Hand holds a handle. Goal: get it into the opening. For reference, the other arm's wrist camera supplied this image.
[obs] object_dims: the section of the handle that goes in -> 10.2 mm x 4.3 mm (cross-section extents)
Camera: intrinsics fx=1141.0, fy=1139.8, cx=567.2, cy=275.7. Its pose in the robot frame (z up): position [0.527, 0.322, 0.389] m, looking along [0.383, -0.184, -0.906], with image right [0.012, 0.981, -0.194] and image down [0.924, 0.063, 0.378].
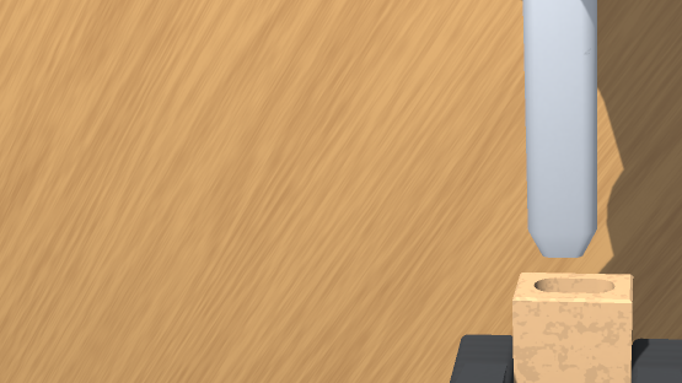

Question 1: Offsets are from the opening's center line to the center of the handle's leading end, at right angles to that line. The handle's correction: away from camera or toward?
Toward the camera.

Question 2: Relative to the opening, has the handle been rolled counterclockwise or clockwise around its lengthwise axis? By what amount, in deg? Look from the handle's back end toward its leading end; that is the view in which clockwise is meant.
1 degree counterclockwise

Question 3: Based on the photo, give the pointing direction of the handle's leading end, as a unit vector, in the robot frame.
[1.00, 0.00, 0.03]

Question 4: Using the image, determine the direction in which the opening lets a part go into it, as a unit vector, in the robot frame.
[1.00, 0.00, 0.04]

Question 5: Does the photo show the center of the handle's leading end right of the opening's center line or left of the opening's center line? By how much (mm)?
1.7 mm left

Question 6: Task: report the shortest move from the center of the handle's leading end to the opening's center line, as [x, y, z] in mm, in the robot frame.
[-0.2, 2.6, 4.1]

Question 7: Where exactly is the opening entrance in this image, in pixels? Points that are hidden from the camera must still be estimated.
(574, 285)

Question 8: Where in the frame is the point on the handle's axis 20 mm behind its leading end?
(561, 123)

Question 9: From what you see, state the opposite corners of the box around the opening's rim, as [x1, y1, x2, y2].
[534, 278, 614, 293]

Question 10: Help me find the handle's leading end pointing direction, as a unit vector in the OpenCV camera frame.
[0.01, 0.94, 0.35]

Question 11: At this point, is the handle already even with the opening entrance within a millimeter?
no

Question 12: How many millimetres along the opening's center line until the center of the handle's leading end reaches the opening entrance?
3.2 mm

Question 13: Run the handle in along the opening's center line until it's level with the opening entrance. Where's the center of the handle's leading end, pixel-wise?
(562, 275)

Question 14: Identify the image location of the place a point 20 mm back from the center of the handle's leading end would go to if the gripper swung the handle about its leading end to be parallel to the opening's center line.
(562, 122)
